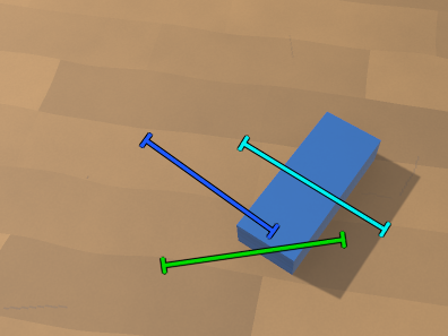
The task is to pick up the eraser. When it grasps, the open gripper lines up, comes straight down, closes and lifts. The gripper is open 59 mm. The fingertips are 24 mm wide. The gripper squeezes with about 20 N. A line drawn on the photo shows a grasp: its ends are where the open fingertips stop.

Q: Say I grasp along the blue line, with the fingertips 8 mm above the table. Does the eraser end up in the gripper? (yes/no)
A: no
